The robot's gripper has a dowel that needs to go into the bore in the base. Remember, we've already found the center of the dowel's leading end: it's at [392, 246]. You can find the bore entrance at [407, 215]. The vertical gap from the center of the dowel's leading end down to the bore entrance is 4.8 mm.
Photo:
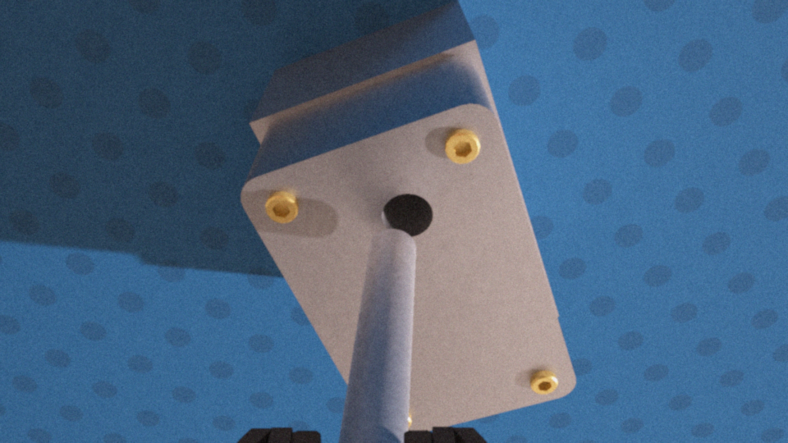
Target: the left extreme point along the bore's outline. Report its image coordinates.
[382, 216]
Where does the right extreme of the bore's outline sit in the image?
[433, 215]
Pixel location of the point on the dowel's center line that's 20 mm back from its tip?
[382, 345]
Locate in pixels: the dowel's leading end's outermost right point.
[413, 246]
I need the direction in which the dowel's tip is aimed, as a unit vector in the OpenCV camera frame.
[0.06, -0.53, 0.85]
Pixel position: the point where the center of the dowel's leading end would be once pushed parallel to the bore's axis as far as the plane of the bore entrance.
[392, 228]
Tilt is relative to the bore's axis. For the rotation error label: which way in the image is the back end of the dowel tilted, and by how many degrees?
Left, 3.7°
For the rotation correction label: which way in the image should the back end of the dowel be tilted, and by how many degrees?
Right, 3.7°
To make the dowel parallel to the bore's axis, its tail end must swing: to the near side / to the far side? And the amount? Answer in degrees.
0.1 degrees to the far side
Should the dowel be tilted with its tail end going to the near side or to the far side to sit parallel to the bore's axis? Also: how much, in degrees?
0.1 degrees to the far side
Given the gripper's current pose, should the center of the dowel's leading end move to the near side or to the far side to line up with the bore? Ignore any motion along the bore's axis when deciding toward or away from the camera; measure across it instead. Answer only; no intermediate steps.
Near side
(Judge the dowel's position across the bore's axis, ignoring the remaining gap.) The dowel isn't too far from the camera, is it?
Yes, it is.
